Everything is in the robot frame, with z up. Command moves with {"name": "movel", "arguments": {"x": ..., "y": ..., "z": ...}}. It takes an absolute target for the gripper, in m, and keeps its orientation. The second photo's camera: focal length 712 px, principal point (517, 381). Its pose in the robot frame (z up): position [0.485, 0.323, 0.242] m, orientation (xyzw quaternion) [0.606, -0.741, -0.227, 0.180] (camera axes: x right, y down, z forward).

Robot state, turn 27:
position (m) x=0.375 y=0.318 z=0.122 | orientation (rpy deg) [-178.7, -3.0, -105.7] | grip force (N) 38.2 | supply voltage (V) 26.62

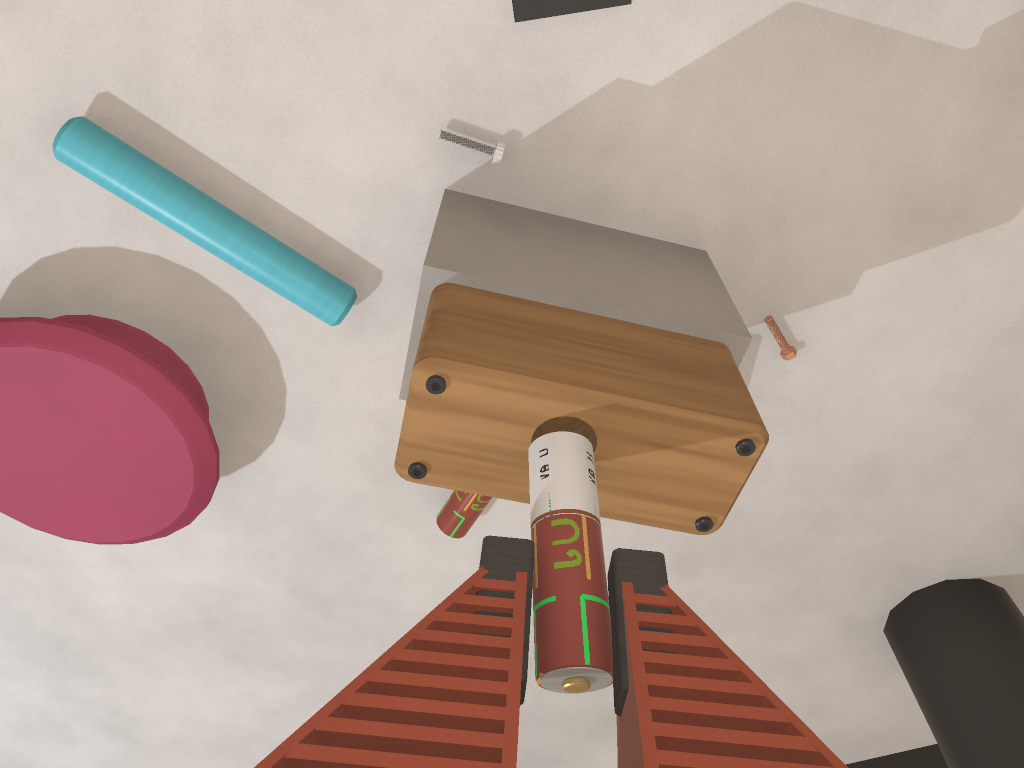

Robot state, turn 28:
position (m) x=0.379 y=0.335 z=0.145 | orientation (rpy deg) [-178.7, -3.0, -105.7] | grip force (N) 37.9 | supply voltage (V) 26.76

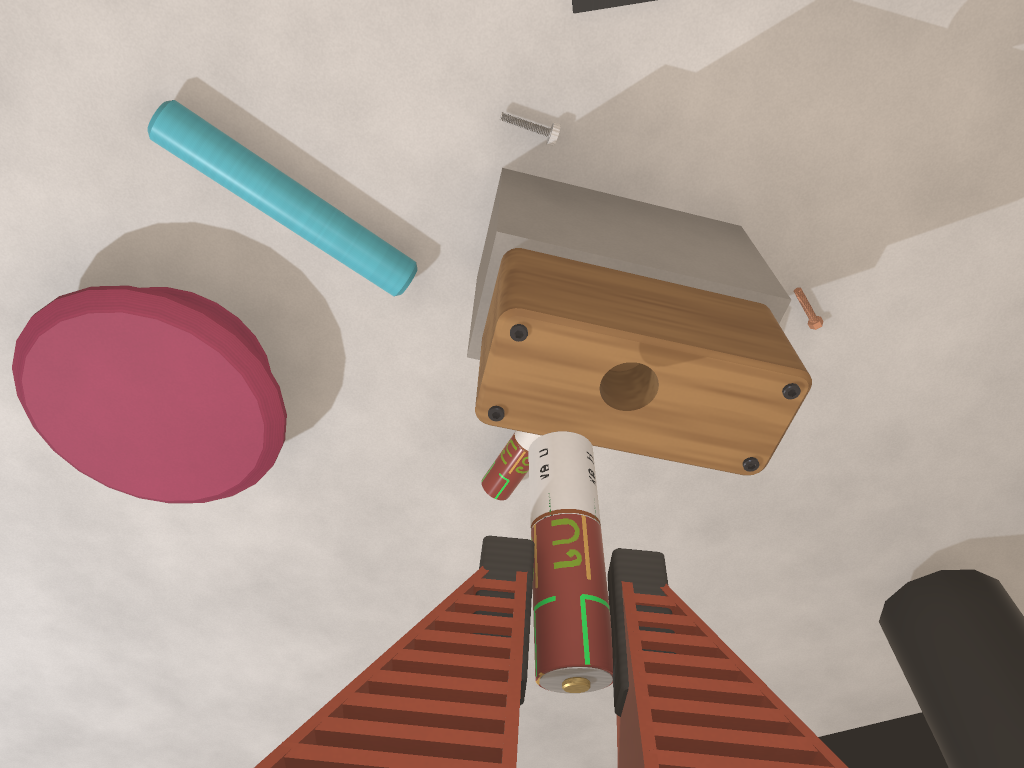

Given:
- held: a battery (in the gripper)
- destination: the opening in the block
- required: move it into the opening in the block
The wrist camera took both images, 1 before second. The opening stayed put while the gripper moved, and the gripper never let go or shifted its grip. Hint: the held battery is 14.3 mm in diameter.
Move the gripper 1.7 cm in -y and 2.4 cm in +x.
{"name": "movel", "arguments": {"x": 0.403, "y": 0.318, "z": 0.145}}
